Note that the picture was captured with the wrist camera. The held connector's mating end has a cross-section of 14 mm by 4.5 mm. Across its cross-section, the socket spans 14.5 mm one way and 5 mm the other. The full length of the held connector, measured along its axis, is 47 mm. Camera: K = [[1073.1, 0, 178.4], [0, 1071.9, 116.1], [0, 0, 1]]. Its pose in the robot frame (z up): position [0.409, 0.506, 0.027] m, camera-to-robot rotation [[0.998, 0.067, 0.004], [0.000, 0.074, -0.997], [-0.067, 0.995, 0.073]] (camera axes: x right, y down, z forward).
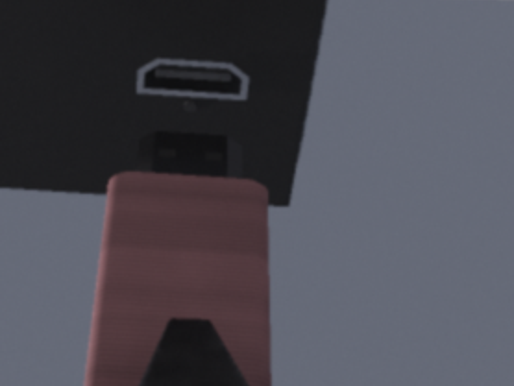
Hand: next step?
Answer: Move the held connector 1.3 mm further from the camera. Then slide it straight in.
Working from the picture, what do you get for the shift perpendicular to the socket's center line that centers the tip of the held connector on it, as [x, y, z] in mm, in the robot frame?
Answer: [-0.1, -0.8, 1.0]
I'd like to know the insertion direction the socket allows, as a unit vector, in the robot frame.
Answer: [0.00, -0.78, -0.62]
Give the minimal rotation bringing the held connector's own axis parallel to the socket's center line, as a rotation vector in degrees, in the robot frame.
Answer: [-2, 0, 0]
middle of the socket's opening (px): (192, 78)
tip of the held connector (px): (190, 143)
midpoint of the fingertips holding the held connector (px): (184, 379)
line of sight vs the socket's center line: 41°
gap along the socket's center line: 15.1 mm
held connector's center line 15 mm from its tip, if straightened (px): (186, 225)
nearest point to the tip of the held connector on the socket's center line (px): (189, 150)
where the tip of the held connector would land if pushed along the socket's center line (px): (193, 72)
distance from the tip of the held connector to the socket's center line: 1.3 mm
